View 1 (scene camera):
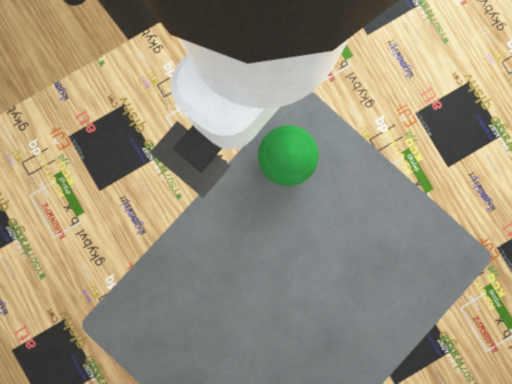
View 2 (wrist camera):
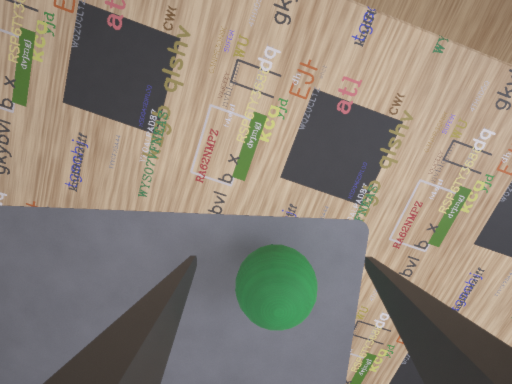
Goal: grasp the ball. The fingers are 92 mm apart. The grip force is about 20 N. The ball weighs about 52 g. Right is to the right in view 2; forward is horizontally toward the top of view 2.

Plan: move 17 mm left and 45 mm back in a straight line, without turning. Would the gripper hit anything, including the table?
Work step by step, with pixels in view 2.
Path of the gripper's tip: [280, 260] to [249, 329]
Height above the table: 56 mm to 56 mm
Nothing is in the way.
Answer: No.
